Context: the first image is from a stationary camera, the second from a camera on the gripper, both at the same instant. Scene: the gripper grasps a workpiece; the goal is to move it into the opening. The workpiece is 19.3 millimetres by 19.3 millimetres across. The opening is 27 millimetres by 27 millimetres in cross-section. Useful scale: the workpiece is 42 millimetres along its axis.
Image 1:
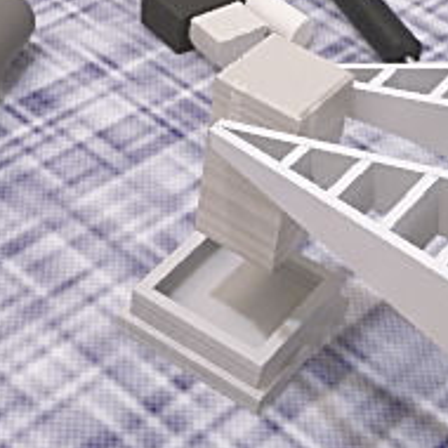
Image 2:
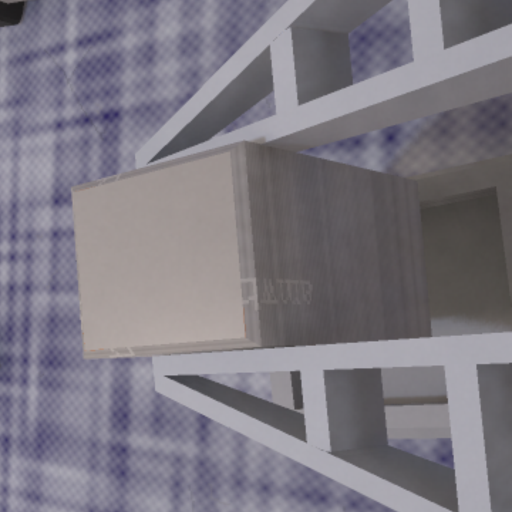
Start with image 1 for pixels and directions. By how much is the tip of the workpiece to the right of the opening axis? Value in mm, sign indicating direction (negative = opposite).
1.8
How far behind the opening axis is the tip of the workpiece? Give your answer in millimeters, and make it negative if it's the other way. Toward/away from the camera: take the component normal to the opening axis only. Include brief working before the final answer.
Image 1: tip at (257, 230), opening at (239, 283)
Image 2: tip at (340, 272), opening at (386, 307)
Let g be the gap along the axis, d the offset away from image 1's camera, and s the offset to the right in image 1
s ≈ 1.8 mm
In image 1 it looks 11.6 mm out along the axis: 0.7 g + 0.72 d = 11.6
In image 2 it looks -4.4 mm across the axis (down is positive): -0.81 d - 0.58 s = -4.4
Solving: g = 12.3 mm, d = 4.1 mm
Answer: 4.1
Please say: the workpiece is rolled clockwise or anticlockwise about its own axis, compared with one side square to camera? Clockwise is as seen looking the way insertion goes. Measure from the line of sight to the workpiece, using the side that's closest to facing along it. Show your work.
Across its tip, its midline runs from (224, 210) to (292, 250)
Square to the camera, that would run from (217, 222) to (298, 237)
So it's rolled about 28° clockwise
Answer: Clockwise
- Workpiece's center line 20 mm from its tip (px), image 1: (271, 158)
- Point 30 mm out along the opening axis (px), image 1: (257, 179)
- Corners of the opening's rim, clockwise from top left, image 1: (151, 288), (223, 221), (325, 278), (257, 350)
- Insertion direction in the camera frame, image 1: [-0.11, 0.72, 0.68]
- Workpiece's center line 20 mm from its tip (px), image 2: (261, 266)
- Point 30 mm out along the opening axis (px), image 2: (277, 304)
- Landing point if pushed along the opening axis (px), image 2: (381, 275)
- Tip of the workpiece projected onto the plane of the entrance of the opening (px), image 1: (250, 271)
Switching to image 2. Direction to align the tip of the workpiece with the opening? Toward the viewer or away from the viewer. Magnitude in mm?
Toward, 1.1 mm
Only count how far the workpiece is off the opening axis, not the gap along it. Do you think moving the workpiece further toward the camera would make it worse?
No
